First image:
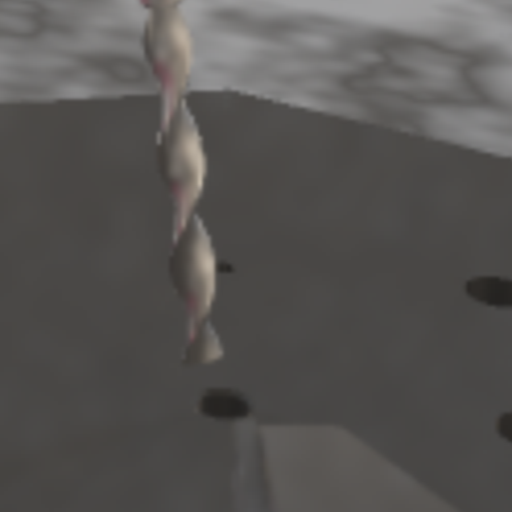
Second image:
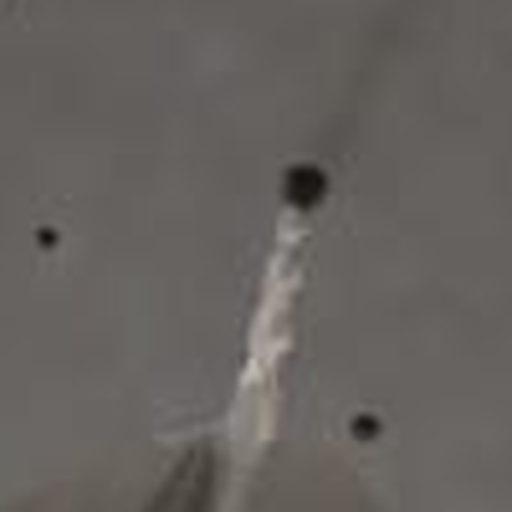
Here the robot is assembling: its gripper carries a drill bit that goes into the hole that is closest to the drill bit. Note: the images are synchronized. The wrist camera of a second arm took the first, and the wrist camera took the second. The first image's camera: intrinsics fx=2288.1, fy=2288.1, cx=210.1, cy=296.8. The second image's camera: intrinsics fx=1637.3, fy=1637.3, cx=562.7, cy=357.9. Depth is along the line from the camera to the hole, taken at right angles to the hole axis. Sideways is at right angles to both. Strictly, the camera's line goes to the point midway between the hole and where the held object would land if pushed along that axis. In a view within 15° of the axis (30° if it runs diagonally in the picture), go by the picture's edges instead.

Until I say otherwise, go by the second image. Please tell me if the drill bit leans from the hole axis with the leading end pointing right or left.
Left
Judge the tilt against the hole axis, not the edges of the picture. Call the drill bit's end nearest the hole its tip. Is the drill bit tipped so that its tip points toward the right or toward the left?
Its tip points toward the left.
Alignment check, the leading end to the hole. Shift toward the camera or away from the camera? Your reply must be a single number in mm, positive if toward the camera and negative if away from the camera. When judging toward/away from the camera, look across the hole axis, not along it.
2
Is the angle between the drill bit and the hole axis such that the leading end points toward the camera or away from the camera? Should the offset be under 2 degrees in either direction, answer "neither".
Toward
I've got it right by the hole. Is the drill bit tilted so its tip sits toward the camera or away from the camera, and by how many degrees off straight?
Tip toward the camera, 10.5°
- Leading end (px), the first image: [201, 358]
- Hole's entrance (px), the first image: [224, 403]
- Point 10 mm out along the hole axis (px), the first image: [235, 307]
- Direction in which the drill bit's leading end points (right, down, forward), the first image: [0.10, 0.91, 0.41]
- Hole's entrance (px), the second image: [305, 188]
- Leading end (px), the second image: [299, 221]
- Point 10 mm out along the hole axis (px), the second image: [294, 213]
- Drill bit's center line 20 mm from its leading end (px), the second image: [277, 317]
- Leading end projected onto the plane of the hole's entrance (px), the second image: [303, 211]
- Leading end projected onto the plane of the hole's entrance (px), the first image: [197, 397]
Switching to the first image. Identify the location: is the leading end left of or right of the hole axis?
Left
